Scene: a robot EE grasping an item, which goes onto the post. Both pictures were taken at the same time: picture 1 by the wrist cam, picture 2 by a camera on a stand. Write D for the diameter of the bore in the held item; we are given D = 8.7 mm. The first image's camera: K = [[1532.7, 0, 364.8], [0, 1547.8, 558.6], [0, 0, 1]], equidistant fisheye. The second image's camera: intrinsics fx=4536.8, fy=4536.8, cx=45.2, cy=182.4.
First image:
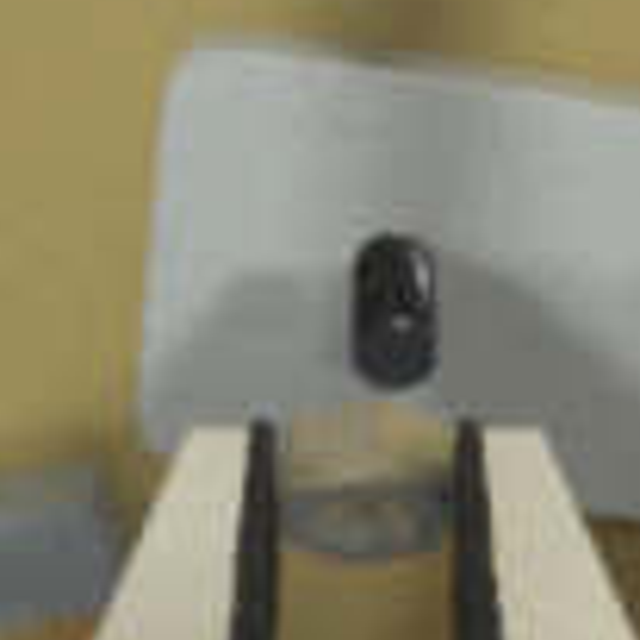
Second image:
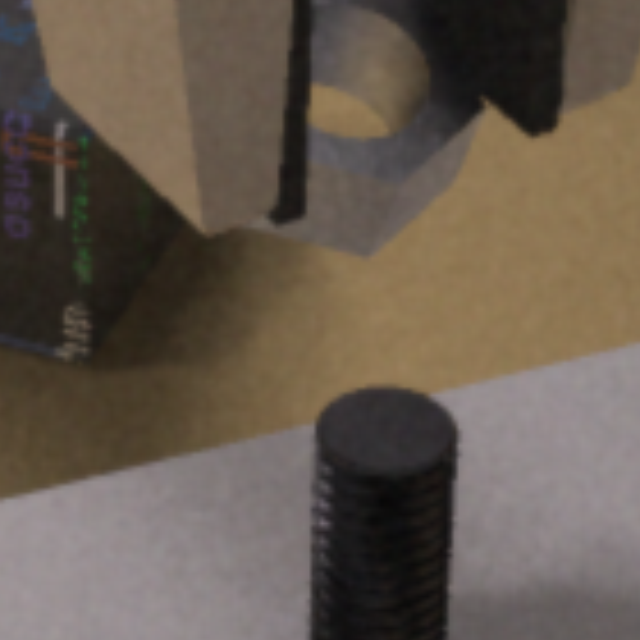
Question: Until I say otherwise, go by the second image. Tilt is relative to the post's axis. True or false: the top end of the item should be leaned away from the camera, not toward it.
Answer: True
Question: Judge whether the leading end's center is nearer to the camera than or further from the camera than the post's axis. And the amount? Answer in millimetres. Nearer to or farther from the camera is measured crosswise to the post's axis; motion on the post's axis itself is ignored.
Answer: 1.4 mm further
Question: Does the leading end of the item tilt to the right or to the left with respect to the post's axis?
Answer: left
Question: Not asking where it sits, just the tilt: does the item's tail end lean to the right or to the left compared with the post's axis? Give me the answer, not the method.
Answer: right
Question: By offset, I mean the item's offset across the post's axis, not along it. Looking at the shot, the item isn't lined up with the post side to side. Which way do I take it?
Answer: Right
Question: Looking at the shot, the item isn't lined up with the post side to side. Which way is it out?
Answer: Left
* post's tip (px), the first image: (395, 357)
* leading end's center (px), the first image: (364, 446)
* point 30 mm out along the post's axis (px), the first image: (401, 595)
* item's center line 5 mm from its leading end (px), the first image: (365, 503)
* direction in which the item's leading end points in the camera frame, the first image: [-0.01, -0.90, 0.44]
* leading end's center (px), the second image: (317, 149)
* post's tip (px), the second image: (386, 426)
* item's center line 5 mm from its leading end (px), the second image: (339, 91)
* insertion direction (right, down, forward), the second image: [0.01, 0.82, 0.57]
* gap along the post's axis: 17.1 mm
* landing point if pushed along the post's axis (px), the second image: (309, 407)
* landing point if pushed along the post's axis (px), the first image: (364, 323)
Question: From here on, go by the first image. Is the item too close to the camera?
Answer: Yes.
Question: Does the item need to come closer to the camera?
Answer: No.
